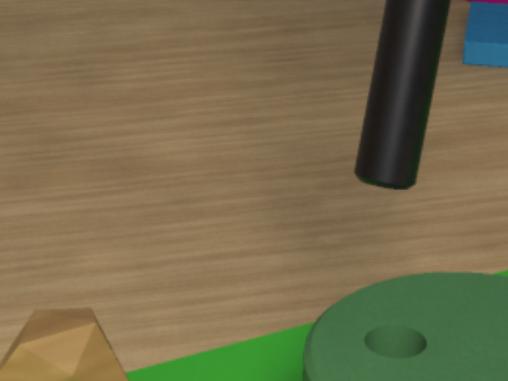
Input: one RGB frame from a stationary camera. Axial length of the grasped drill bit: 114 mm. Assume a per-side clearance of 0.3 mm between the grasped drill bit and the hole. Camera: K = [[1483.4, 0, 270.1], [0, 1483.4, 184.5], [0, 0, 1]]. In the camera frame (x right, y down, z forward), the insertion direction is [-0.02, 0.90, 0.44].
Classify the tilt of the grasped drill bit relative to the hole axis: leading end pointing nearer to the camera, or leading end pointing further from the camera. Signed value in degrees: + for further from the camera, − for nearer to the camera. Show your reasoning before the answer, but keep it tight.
If it were straight, the grasped drill bit would be seen about 64° from end-on
It's seen about 82° from end-on
Its back end leans 82 - 64 = 18° further from the camera, so its leading end points nearer to the camera
Answer: -18

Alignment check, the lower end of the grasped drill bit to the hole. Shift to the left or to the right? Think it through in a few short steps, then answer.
Leading end at (383, 184), hole at (395, 341)
Gap along the axis ≈ 31.2 mm
Pushed straight in, it lands at (374, 339)
Its miss has a component of 21.0 px to the left
Scale that way ≈ 5.56 px/mm
Offset = 21.0 / 5.56 = 3.8 mm
Answer: Right

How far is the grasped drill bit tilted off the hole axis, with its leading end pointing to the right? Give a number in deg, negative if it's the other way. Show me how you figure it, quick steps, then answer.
Leading end at (383, 184)
20 mm back along its center line: (405, 69)
If it were straight, that would be at (389, 75)
The difference has a component of 15.1 px to the right
At about 5.99 px/mm, that's 15.1 / 5.99 = 2.5 mm
Its back end leans asin(2.5 / 20) = 7° that way, so its leading end points to the left
Answer: -7

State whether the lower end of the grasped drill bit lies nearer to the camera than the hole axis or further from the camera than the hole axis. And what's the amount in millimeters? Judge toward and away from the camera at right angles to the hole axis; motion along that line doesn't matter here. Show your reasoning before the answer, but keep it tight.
Leading end at (383, 184), hole at (395, 341)
Gap along the axis ≈ 31.2 mm
Pushed straight in, it lands at (374, 339)
Its miss has a component of 0.6 px further from the camera
Scale that way ≈ 2.92 px/mm
Offset = 0.6 / 2.92 = 0.2 mm
Answer: Further, 0.2 mm
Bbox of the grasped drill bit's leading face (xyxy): [359, 178, 408, 189]
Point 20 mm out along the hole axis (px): (401, 243)
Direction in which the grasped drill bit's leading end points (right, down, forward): [-0.17, 0.97, 0.15]
